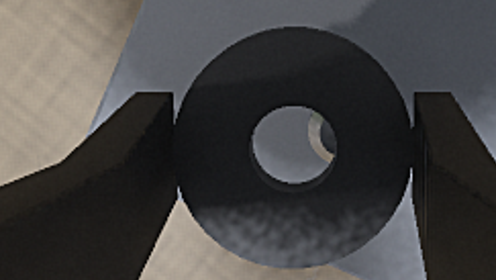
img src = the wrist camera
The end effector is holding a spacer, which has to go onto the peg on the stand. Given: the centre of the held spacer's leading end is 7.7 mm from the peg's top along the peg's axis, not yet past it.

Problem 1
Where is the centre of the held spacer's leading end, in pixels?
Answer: [294, 141]
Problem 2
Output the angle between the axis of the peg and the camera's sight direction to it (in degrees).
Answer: 14.4°
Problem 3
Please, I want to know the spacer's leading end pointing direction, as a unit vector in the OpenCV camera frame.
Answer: [-0.04, -0.03, 1.00]
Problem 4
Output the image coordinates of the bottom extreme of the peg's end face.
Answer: [343, 156]
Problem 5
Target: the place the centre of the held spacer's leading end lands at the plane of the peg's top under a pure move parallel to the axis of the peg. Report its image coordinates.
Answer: [298, 129]
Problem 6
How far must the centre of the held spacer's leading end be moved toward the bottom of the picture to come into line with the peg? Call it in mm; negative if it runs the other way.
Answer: 0.7
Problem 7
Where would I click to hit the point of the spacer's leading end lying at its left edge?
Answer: [178, 142]
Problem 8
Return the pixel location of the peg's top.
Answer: [343, 133]
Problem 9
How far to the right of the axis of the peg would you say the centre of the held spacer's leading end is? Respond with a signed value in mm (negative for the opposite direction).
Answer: -7.4
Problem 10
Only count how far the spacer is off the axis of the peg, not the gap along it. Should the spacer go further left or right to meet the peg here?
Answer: right
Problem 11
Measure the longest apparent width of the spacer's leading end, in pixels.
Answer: 231 px
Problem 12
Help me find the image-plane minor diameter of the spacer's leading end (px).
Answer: 227 px
